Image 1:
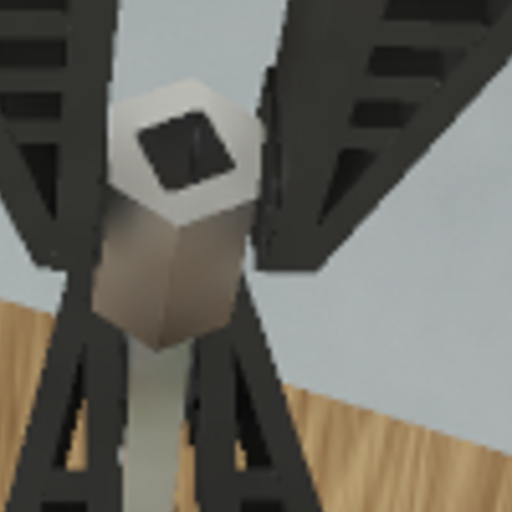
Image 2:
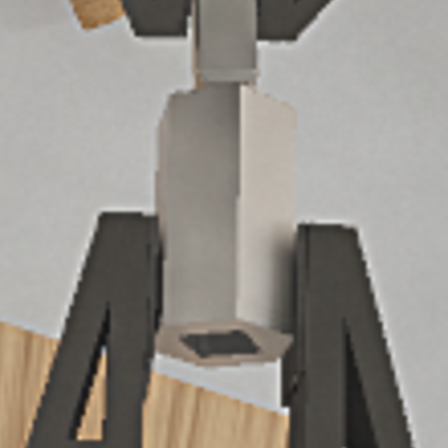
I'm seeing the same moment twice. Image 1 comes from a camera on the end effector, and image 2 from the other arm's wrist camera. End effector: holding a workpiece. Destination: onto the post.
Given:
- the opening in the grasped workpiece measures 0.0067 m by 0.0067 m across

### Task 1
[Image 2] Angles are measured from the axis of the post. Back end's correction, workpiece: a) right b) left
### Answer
a

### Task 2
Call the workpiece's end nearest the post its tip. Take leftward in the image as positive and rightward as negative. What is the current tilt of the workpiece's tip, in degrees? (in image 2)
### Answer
-2°

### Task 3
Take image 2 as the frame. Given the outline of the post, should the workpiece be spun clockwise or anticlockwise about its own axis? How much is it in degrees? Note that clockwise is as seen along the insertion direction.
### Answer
clockwise, 24 degrees

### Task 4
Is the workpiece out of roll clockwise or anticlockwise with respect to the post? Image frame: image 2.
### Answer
anticlockwise
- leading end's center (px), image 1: (163, 283)
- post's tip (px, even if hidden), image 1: (162, 295)
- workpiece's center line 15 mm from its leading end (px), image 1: (175, 207)
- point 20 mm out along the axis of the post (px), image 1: (170, 200)
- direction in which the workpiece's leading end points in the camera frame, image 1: [-0.03, 0.24, 0.97]
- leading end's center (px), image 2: (226, 115)
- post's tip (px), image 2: (225, 92)
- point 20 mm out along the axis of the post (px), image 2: (230, 268)
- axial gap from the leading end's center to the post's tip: 2.7 mm
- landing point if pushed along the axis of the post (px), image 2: (225, 92)
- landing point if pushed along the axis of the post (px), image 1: (162, 295)

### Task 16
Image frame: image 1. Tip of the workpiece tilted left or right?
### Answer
Left

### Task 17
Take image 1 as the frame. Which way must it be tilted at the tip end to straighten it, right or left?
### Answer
right
